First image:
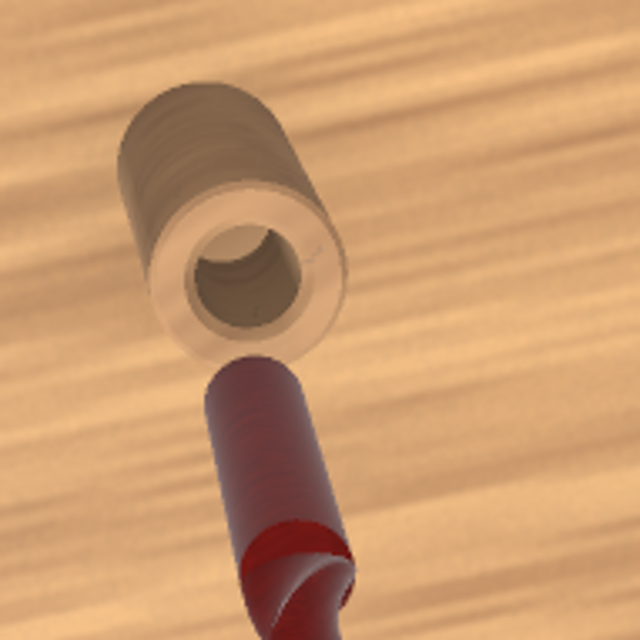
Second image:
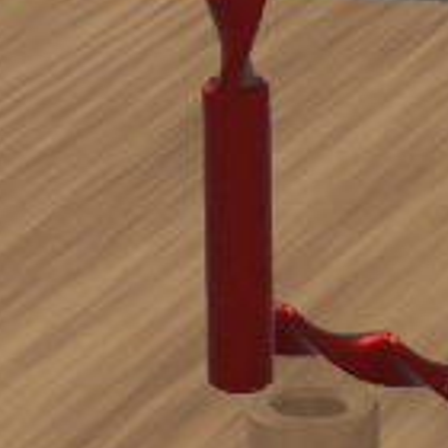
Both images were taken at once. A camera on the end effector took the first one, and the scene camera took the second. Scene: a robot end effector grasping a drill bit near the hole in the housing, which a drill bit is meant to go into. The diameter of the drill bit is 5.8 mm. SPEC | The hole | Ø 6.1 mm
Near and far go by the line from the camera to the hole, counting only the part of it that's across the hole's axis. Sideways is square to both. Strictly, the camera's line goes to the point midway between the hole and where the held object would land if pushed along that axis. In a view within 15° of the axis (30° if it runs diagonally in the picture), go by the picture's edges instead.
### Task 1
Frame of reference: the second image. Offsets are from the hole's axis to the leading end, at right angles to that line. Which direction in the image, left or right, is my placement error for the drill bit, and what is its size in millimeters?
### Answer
Left, 6.1 mm

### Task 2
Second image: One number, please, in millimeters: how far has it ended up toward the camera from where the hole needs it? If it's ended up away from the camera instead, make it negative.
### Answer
-3.7 mm

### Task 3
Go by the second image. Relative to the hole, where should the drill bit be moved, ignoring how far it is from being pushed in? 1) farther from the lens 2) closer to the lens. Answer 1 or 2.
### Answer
2

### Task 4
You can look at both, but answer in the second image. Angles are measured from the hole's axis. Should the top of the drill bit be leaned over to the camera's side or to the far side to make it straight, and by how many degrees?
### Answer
To the camera's side, 2 degrees.
